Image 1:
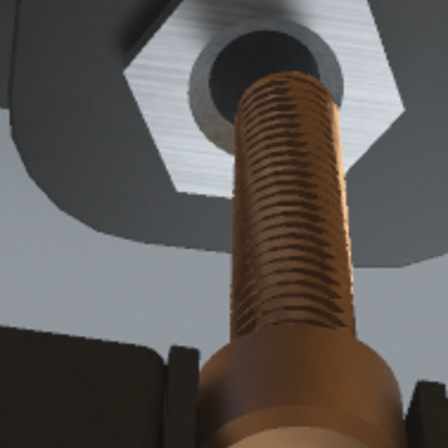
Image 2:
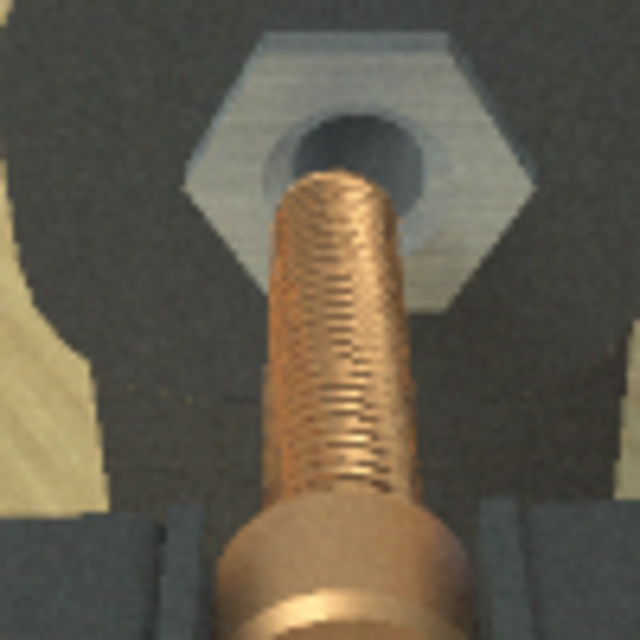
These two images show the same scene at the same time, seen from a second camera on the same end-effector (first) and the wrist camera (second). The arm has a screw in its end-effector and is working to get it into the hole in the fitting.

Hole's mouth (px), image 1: (266, 91)
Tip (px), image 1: (287, 114)
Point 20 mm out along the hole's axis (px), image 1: (288, 216)
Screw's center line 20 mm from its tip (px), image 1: (291, 265)
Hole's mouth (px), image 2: (358, 187)
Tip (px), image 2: (335, 223)
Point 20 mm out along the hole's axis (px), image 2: (345, 389)
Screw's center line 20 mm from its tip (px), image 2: (339, 412)
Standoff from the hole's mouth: 3.9 mm
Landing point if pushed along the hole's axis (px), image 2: (337, 188)
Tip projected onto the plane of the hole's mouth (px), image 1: (282, 93)

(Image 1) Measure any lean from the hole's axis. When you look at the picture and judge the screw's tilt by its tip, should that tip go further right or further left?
The tip should go further left.

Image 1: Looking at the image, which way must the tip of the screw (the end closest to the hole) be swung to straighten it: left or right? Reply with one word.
left

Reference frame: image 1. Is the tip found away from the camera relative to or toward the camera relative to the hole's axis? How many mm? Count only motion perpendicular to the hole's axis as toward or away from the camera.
Away, 0.4 mm

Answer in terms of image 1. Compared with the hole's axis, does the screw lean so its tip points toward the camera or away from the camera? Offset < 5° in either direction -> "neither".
neither

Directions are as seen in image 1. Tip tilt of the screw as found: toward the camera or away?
As found, the tip is tilted 3° toward the camera.

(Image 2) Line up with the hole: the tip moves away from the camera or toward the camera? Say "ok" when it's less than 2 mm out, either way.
ok
